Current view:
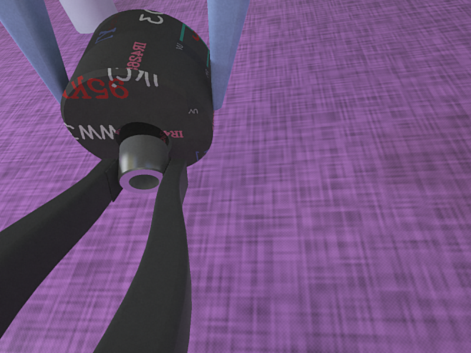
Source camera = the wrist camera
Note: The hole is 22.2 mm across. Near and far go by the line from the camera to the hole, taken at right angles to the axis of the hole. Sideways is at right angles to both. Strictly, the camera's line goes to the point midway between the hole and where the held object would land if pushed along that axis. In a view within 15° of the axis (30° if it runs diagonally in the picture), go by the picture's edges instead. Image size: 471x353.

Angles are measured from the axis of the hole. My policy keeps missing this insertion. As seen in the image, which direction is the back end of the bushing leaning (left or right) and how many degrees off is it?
Right, 9.8 degrees
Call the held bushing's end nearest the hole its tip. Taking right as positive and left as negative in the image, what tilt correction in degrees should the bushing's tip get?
9.8°
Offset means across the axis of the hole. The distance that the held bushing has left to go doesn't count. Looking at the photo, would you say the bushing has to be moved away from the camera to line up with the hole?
No
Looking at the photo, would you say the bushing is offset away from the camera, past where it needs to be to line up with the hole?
Yes
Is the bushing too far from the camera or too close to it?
Too far from the camera, by 2.4 mm.
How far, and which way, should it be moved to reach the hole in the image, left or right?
0.9 mm left
